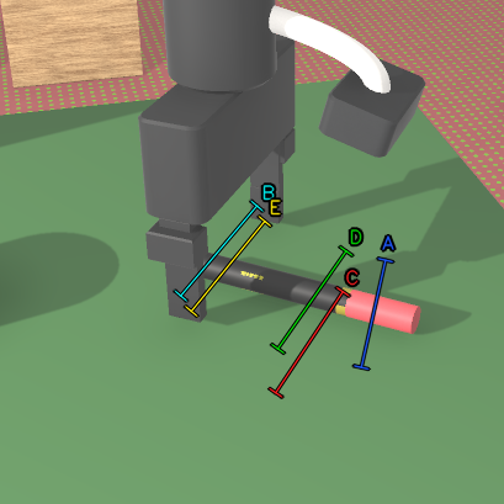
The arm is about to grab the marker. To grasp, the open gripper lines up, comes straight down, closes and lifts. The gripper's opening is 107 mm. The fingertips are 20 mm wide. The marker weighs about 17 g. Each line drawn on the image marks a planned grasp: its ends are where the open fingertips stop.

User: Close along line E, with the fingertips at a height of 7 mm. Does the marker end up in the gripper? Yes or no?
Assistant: Yes
